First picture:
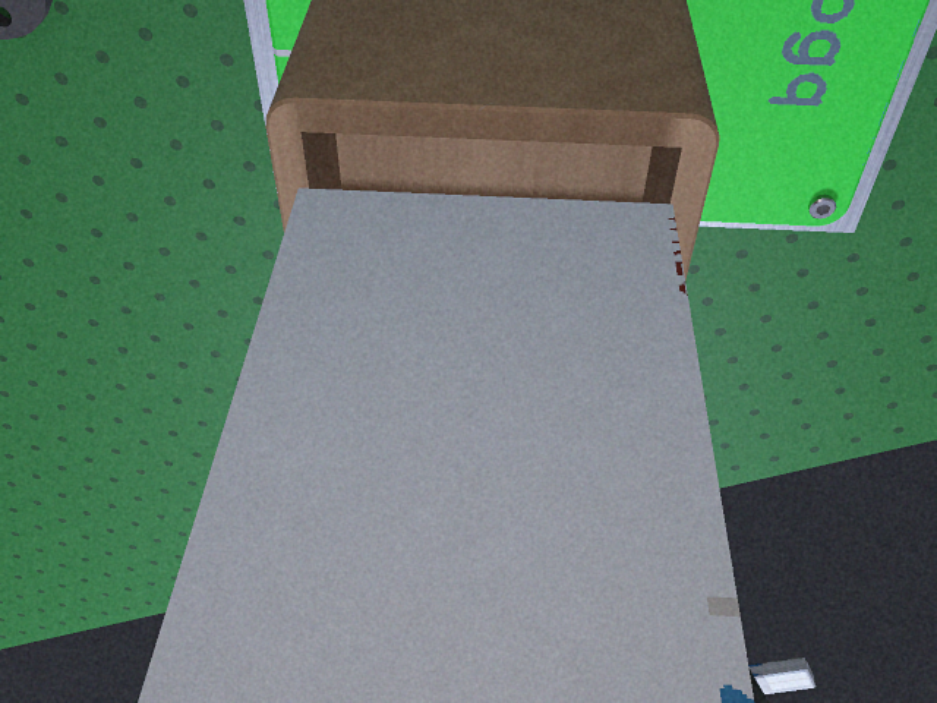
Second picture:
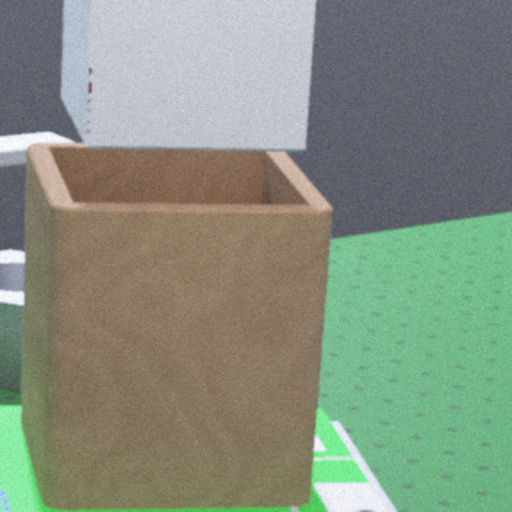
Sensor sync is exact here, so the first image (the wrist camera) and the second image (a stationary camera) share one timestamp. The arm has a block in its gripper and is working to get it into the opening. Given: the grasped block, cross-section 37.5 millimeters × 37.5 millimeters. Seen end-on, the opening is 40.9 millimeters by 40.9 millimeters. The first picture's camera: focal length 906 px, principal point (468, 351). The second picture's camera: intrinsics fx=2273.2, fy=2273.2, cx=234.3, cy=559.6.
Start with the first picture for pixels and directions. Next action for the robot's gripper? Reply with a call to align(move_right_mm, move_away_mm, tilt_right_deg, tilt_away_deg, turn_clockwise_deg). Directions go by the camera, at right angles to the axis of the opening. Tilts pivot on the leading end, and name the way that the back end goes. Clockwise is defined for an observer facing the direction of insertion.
align(0.2, 1.4, 0, 0, 0)
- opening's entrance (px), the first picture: (485, 282)
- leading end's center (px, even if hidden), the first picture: (480, 325)
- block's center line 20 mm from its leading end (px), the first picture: (471, 465)
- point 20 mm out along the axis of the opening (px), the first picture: (477, 405)
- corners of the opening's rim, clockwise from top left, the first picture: (300, 131), (682, 147), (628, 398), (336, 384)
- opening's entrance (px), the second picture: (174, 174)
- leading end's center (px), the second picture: (178, 126)
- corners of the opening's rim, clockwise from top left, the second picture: (47, 146), (264, 149), (310, 205), (73, 202)
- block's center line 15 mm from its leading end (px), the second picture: (183, 40)
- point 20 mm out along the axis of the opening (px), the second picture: (179, 62)
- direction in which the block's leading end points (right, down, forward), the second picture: [-0.06, 0.92, 0.39]
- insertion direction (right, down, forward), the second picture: [-0.06, 0.92, 0.39]
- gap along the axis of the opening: 9.0 mm
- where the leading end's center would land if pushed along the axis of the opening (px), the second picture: (176, 176)
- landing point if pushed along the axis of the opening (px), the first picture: (484, 273)
